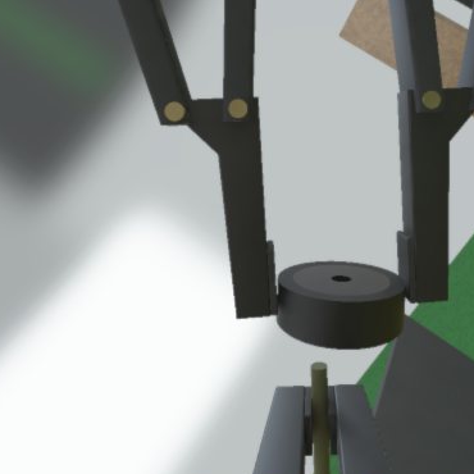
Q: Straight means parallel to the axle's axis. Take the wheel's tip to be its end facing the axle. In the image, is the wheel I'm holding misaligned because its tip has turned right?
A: No
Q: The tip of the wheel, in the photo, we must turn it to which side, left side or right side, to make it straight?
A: right
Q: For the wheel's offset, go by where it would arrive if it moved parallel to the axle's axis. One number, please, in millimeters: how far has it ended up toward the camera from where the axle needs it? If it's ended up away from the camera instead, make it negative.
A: +3.6 mm
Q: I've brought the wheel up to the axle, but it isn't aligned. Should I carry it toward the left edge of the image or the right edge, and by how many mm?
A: The left edge, 6.0 mm
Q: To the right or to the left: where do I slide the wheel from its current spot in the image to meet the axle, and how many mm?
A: To the left, 6.0 mm
